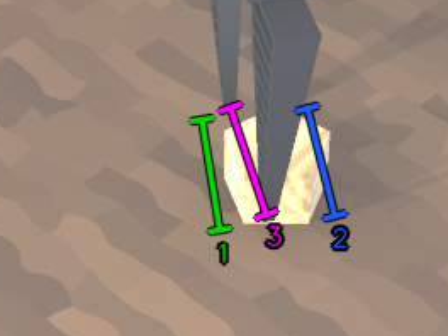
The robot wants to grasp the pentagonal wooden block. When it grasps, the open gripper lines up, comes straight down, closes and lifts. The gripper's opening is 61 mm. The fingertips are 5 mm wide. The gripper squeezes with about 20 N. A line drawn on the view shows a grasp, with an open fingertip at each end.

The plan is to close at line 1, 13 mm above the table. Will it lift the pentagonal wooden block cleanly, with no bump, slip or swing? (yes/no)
no
